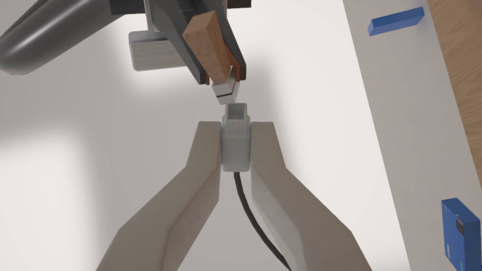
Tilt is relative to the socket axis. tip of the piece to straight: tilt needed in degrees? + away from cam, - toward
-5°

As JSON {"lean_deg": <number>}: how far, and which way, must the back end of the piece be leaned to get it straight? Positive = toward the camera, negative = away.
{"lean_deg": -5}

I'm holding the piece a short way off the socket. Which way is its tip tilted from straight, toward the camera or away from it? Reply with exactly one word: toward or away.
away

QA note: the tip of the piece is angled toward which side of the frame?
Right

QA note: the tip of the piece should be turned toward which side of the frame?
Left

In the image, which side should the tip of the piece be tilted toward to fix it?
Left

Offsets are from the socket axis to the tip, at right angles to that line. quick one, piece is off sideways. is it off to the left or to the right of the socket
to the left

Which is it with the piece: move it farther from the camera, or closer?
Move it farther from the camera, 4 mm.

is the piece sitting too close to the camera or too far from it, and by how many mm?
too close to the camera, 4 mm

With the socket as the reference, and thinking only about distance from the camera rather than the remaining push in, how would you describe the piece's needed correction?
Further from the camera

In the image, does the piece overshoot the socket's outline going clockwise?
Yes.

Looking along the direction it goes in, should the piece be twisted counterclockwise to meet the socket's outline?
Yes.

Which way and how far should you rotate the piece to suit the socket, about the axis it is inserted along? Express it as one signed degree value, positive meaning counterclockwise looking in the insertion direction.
+10°

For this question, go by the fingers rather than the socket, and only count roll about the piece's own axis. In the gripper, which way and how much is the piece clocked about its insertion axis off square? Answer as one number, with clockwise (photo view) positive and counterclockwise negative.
25°

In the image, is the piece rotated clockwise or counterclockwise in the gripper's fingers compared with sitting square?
clockwise

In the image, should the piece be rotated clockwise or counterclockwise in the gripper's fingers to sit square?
counterclockwise
